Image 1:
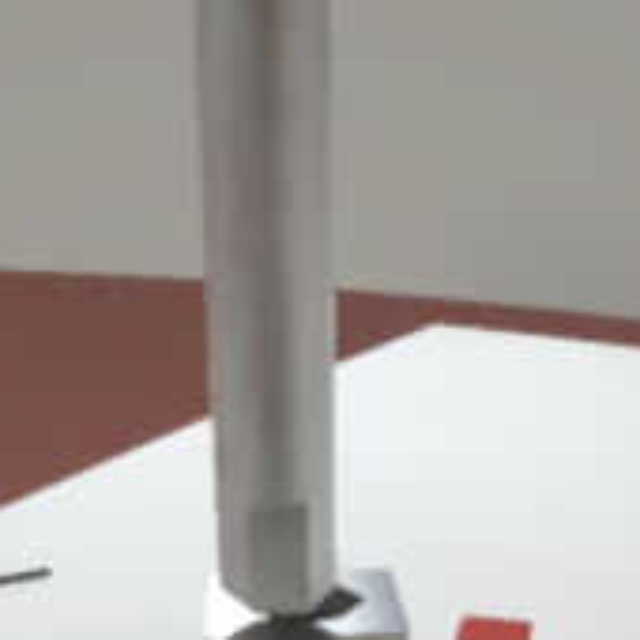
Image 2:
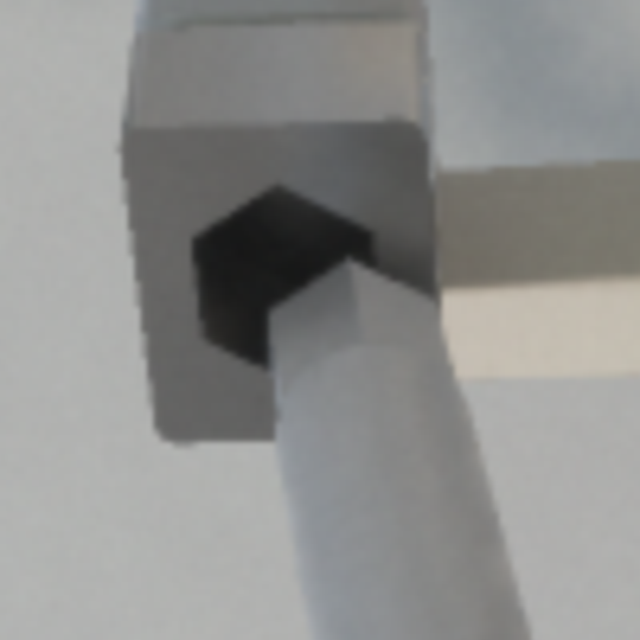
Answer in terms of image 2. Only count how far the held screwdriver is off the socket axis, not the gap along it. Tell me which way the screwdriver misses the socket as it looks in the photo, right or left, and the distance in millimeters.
Right, 3.4 millimeters

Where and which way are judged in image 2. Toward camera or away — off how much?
2.1 mm away from the camera.

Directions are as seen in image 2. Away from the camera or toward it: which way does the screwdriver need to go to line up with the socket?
toward

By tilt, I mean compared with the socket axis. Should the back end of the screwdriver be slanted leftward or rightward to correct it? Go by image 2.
It should be slanted leftward.

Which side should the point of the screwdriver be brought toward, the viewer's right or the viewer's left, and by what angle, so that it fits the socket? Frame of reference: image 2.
The viewer's right, 6.0°

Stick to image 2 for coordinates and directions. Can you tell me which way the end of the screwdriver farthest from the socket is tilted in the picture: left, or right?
Right
